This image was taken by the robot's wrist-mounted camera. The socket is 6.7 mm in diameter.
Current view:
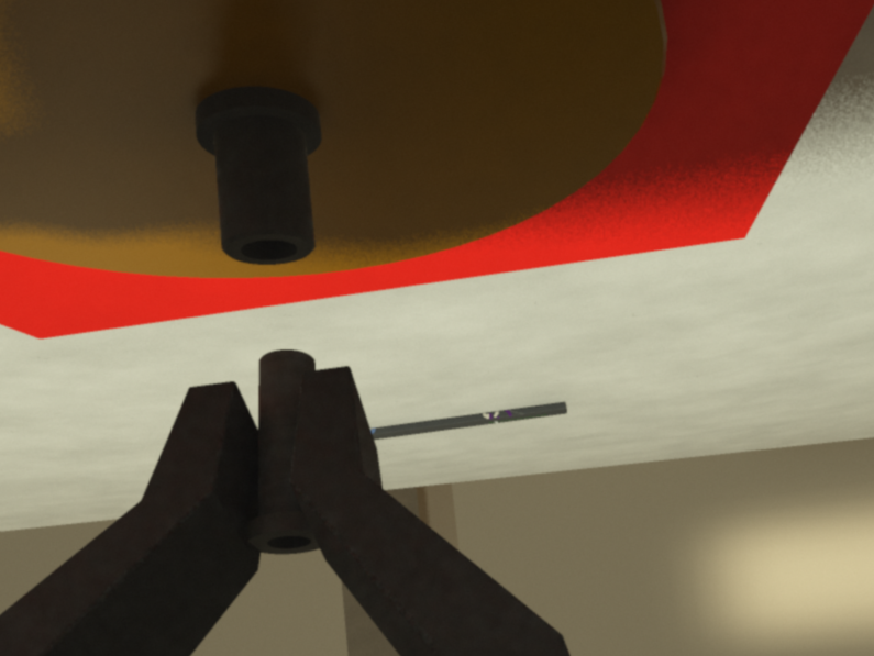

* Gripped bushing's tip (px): x=287, y=362
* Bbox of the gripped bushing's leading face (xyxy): [258, 349, 315, 375]
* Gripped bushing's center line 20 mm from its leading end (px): x=288, y=523
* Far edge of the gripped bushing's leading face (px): x=287, y=375
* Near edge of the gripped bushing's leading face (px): x=286, y=349
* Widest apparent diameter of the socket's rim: 57 px
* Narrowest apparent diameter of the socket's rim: 20 px
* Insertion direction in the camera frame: [-0.12, -0.98, 0.16]
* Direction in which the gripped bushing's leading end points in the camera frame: [-0.12, -0.90, 0.42]
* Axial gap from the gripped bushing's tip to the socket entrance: 14.2 mm
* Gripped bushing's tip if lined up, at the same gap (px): x=278, y=363
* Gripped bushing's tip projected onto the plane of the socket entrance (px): x=277, y=249
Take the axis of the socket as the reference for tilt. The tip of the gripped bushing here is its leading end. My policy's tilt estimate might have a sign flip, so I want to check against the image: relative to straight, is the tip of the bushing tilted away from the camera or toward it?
The tip is tilted away from the camera.
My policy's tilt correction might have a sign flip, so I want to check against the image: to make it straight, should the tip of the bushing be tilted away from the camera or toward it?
The tip should be tilted toward the camera.
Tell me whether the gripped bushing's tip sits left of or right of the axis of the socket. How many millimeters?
Right, 1.0 mm
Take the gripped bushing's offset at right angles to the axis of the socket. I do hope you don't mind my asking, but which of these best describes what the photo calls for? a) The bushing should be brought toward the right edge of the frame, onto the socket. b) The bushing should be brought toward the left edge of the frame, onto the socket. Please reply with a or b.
b
